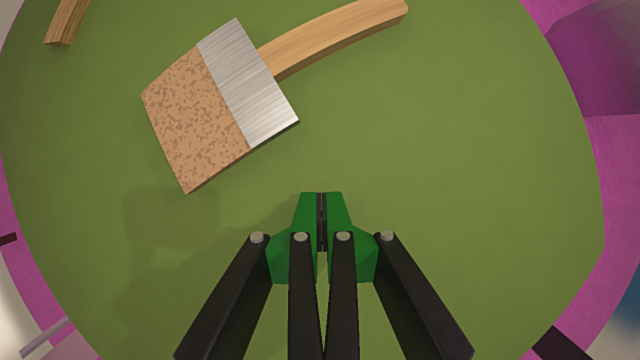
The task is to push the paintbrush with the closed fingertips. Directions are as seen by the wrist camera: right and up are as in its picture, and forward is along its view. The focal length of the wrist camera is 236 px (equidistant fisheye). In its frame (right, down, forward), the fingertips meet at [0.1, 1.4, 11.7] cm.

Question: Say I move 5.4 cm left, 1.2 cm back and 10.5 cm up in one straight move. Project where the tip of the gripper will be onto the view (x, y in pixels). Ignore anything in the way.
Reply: [226, 18]

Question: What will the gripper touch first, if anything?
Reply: The paintbrush

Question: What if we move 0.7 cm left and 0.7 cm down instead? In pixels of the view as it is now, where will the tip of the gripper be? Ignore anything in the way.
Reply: [307, 220]

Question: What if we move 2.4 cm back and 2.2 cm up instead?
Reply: [321, 160]

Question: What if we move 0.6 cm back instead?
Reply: [321, 209]

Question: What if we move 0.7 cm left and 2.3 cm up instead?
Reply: [306, 161]
